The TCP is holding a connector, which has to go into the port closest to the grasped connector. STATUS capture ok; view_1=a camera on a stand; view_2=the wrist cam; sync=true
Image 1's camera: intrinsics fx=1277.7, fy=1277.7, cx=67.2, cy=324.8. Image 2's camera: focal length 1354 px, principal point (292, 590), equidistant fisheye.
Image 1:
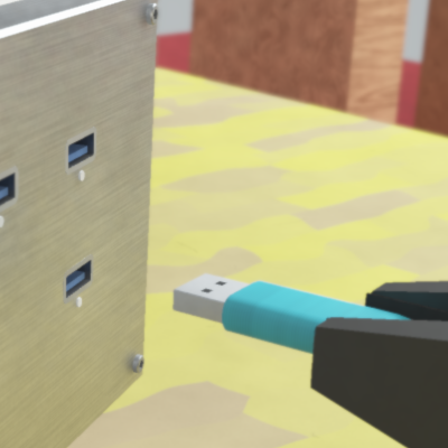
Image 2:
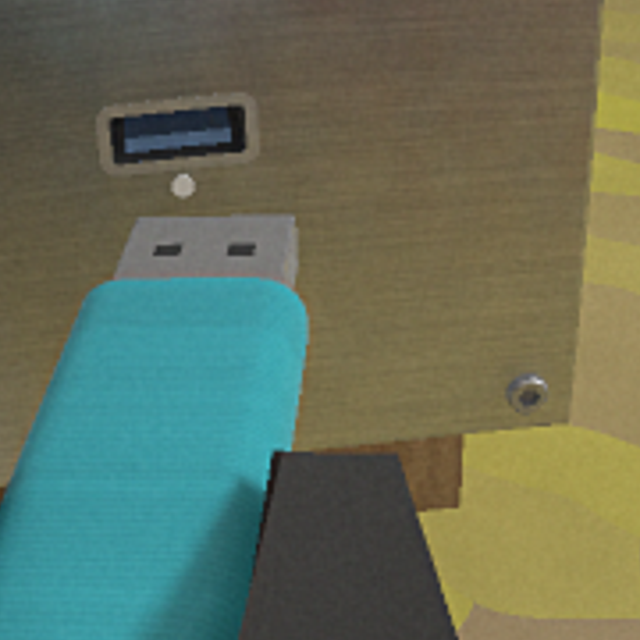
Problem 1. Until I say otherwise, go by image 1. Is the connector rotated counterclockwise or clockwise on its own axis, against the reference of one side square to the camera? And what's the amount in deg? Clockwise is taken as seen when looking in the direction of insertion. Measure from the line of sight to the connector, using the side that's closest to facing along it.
counterclockwise, 24°

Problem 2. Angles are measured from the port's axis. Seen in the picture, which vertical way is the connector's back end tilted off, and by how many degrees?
Down, 4°

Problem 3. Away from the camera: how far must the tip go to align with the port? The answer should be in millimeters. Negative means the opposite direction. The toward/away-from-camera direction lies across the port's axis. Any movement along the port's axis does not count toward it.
-1.3

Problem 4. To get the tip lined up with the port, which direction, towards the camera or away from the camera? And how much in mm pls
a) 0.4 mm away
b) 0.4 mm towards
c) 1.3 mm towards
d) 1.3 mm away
c

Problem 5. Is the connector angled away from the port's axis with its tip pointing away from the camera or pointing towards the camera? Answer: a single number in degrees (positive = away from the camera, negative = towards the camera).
12

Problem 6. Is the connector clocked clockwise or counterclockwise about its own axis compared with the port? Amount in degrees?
0°
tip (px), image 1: (188, 291)
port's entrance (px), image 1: (78, 278)
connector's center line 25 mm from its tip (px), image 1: (301, 320)
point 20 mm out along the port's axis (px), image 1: (169, 294)
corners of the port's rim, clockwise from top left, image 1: (66, 276), (91, 259), (90, 280), (65, 298)
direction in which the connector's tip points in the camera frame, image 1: [-0.79, -0.23, 0.56]
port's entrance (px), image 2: (178, 134)
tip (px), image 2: (217, 241)
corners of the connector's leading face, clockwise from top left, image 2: (136, 216), (295, 214), (298, 267), (142, 268)
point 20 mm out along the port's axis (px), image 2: (193, 232)
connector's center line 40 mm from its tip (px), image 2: (117, 600)
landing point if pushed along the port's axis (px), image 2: (195, 125)
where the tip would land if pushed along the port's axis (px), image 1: (82, 273)
